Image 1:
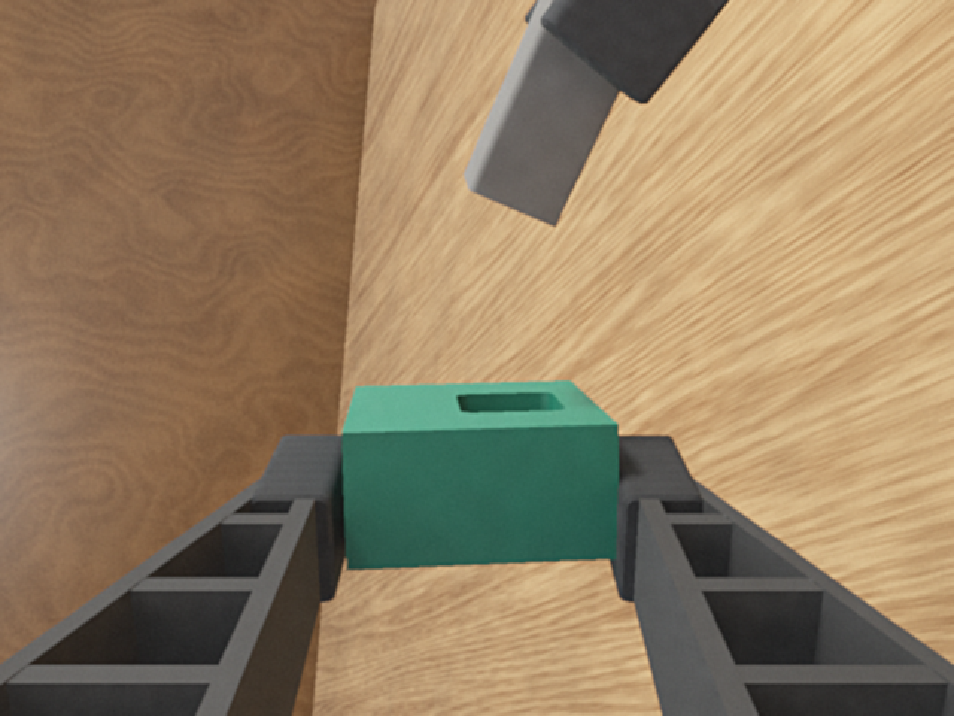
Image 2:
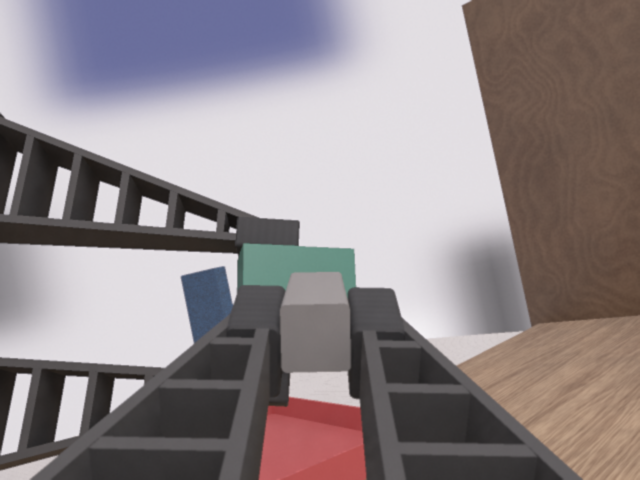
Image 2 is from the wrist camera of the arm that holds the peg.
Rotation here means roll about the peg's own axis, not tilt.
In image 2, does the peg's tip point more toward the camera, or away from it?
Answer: away
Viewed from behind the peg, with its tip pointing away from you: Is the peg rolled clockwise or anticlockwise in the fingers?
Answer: anticlockwise
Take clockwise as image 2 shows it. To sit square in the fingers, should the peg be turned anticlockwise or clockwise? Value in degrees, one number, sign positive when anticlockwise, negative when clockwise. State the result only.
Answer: -2
